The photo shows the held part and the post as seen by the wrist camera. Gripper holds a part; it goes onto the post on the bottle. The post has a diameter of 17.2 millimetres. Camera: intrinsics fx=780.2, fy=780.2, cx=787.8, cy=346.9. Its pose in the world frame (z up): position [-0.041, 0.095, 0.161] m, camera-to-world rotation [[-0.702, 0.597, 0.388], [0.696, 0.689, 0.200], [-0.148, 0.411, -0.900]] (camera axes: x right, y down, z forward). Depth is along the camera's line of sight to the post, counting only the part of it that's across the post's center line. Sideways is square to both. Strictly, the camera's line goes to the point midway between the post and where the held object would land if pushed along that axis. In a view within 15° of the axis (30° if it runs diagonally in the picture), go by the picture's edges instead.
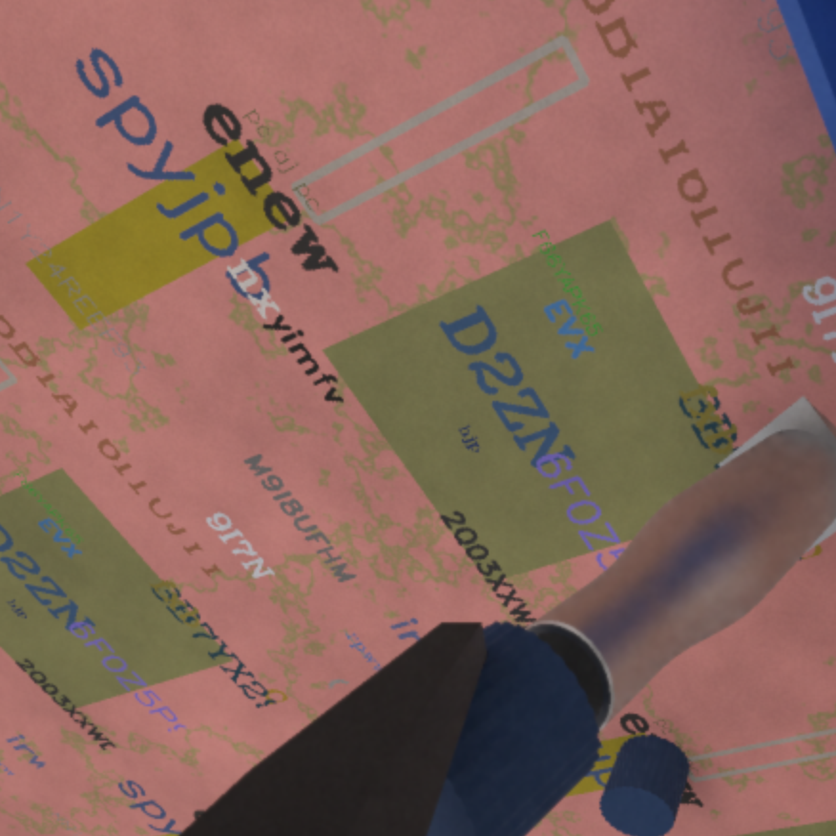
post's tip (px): (559, 681)
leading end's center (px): (536, 698)
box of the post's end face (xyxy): [509, 621, 612, 740]
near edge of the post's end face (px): (596, 650)
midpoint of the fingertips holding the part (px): (485, 727)
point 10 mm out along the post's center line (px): (507, 724)
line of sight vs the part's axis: 65.2°
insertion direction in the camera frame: [0.38, -0.15, 0.91]
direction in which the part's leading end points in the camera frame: [0.53, -0.31, 0.79]
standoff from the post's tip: 4.7 mm
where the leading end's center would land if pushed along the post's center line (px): (559, 679)
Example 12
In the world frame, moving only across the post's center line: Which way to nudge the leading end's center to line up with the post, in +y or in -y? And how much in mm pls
+y, 0.2 mm
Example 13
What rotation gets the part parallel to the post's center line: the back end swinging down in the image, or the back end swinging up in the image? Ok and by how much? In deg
0.0°
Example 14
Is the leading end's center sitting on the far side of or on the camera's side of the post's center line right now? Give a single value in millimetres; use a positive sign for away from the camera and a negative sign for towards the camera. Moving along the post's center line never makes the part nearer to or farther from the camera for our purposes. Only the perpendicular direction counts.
-0.3
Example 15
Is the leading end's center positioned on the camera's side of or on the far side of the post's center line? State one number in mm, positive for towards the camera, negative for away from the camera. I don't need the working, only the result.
0.3
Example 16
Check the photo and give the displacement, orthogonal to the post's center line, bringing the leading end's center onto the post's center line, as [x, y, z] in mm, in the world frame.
[0.3, 0.2, 0.1]
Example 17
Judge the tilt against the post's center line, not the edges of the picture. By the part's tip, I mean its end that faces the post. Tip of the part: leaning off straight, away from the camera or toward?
Toward
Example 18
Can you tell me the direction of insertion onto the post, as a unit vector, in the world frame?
[0.00, 0.34, -0.94]
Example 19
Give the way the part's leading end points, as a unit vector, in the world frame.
[-0.25, 0.32, -0.91]
